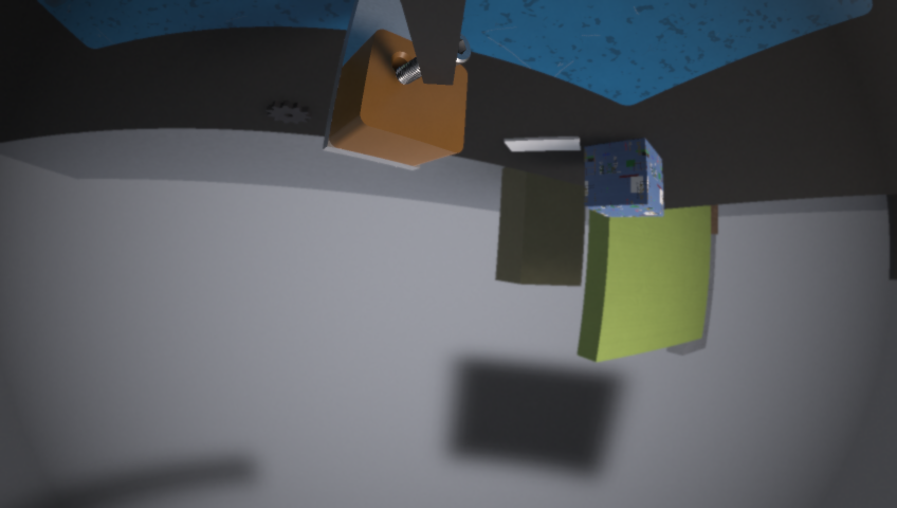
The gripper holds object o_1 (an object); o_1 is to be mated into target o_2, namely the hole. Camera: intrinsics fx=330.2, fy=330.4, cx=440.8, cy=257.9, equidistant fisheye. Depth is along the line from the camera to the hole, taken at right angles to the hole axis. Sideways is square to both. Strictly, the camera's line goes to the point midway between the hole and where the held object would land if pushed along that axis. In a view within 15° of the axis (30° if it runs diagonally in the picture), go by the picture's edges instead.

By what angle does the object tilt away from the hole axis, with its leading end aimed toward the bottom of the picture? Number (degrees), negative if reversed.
-2
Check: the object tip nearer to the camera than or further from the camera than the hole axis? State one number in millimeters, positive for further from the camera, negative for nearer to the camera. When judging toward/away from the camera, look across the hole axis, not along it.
-5
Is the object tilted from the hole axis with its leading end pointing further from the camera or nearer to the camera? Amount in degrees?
Further, 3°
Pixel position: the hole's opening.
x=403, y=63
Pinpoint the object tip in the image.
x=403, y=75
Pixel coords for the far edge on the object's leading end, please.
x=409, y=71
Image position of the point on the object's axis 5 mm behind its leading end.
x=410, y=71
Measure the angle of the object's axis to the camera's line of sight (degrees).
39°
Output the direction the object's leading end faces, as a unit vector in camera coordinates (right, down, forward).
[-0.62, -0.10, 0.78]
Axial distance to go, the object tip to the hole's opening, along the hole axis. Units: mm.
1 mm
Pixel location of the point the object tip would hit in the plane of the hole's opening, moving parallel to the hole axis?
x=401, y=77
